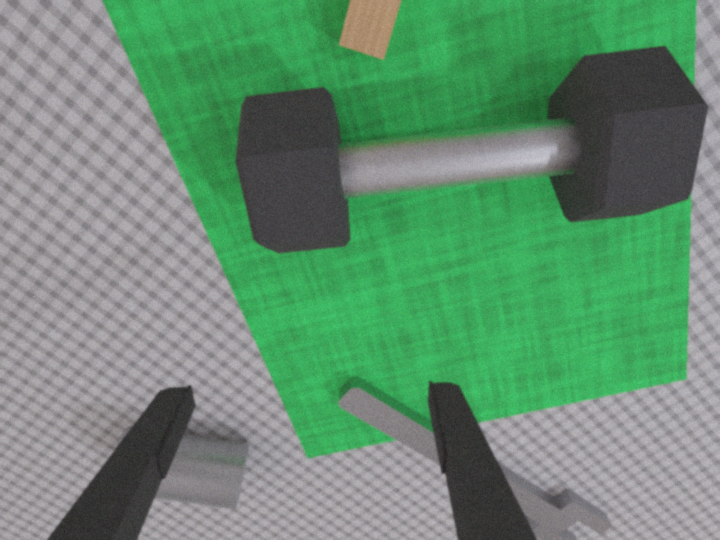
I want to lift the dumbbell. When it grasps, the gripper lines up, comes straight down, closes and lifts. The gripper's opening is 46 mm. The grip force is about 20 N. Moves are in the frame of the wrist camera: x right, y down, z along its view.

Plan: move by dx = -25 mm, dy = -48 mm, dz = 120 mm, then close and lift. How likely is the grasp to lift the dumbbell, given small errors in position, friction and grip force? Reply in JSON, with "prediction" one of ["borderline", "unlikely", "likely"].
{"prediction": "unlikely"}

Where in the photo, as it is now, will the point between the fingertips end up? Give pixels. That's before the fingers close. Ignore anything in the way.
(281, 215)

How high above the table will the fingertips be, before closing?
42 mm

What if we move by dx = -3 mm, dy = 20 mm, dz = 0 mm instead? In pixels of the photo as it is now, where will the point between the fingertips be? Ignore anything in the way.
(297, 493)

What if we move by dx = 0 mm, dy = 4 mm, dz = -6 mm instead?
(307, 423)

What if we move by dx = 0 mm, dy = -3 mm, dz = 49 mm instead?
(327, 343)

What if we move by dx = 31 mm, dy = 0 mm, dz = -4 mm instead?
(470, 397)

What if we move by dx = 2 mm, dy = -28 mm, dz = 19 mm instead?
(327, 255)

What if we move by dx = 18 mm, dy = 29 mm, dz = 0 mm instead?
(404, 538)

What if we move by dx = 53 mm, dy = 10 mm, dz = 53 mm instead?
(501, 381)
